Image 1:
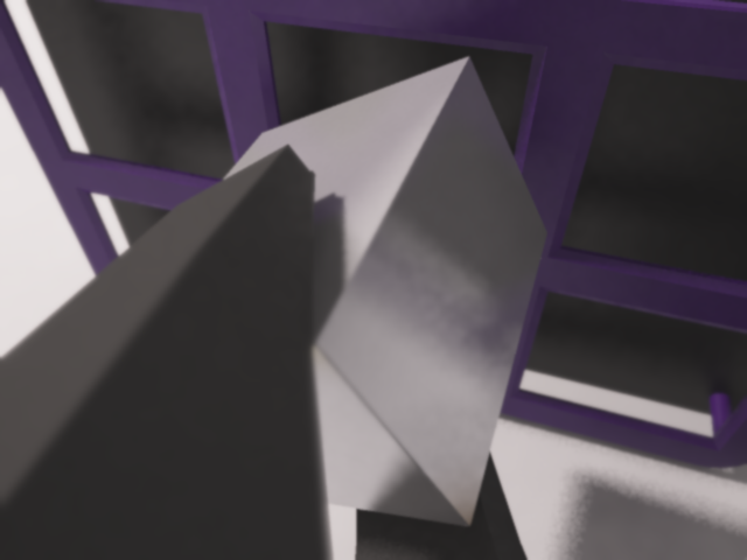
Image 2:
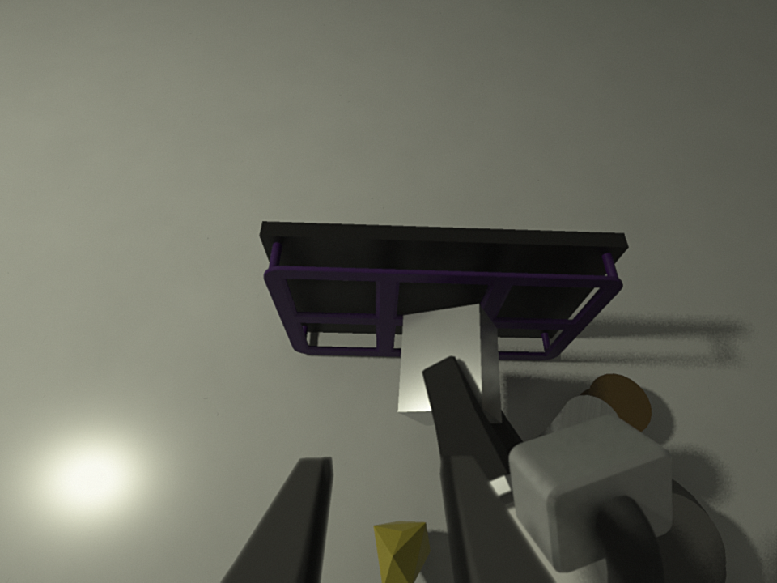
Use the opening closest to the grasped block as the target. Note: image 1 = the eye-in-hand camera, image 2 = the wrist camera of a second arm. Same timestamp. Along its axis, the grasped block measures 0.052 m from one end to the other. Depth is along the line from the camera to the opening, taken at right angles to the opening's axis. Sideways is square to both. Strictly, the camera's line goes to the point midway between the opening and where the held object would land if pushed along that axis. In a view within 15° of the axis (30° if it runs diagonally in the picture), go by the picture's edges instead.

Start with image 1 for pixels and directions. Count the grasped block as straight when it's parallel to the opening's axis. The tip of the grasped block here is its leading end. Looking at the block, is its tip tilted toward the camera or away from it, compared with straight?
toward

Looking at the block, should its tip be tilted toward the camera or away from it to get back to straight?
away

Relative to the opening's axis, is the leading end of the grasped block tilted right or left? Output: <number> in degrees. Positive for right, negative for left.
1.2

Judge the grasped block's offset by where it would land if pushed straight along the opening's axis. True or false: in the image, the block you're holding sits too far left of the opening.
False

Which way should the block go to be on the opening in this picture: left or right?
left

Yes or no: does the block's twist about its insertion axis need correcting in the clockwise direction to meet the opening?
Yes

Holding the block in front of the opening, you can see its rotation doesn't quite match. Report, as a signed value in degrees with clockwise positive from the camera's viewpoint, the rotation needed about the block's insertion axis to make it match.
+29.1 degrees
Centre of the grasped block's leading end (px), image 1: (400, 180)
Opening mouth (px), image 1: (388, 140)
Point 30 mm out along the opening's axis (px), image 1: (332, 239)
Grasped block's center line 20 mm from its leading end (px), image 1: (358, 258)
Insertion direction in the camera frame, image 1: [0.31, -0.68, 0.66]
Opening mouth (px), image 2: (439, 303)
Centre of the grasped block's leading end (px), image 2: (451, 321)
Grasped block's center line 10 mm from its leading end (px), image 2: (451, 338)
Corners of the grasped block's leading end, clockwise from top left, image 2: (403, 315), (479, 303), (497, 328), (427, 336)
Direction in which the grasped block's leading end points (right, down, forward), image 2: [0.06, -0.89, 0.46]
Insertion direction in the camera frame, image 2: [0.01, -0.86, 0.51]
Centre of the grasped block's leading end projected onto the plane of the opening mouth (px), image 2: (450, 303)
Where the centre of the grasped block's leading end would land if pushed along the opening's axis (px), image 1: (417, 146)

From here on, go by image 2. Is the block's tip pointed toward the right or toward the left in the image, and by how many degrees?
Toward the right, 3.2°

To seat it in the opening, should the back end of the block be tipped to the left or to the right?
right
